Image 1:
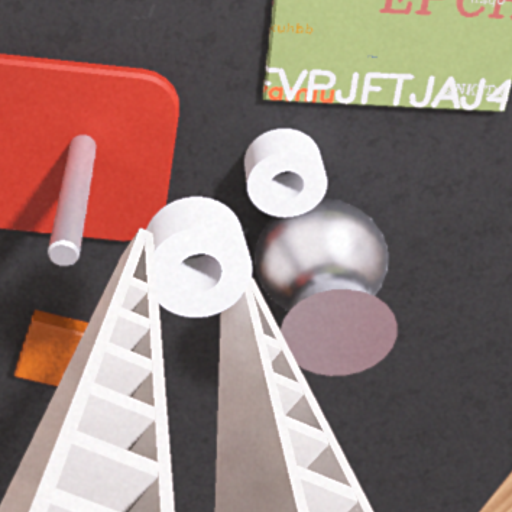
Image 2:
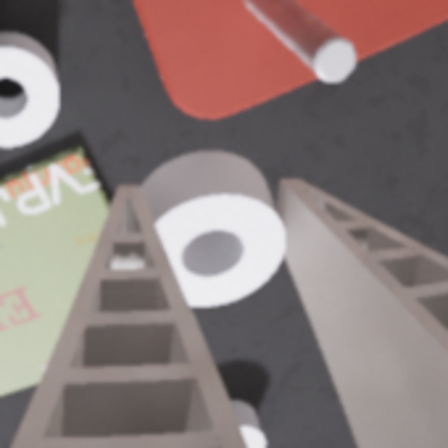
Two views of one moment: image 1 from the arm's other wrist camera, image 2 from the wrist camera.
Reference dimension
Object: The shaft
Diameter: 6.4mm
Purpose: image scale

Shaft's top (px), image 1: (63, 255)
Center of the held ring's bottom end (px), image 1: (193, 239)
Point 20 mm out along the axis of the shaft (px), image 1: (48, 333)
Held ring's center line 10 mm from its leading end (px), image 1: (199, 272)
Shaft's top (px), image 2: (336, 61)
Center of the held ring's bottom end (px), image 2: (200, 206)
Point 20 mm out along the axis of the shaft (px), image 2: (399, 115)
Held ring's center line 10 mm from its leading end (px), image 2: (212, 253)
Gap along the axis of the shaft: 4 mm
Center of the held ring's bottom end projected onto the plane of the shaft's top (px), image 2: (194, 192)
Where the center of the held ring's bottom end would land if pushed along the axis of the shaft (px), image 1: (192, 225)
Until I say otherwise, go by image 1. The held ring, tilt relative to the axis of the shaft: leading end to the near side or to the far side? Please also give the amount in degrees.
7° to the far side
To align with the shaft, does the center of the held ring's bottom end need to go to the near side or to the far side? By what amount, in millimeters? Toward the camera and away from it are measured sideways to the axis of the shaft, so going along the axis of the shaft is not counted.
10 mm to the far side
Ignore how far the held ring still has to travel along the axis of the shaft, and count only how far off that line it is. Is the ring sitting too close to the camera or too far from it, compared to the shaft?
Too close
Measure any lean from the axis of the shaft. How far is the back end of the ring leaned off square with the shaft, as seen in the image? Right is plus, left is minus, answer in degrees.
5°
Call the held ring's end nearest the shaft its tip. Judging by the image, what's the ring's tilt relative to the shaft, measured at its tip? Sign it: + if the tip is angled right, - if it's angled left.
-5°
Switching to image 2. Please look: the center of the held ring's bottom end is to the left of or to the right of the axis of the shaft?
Left
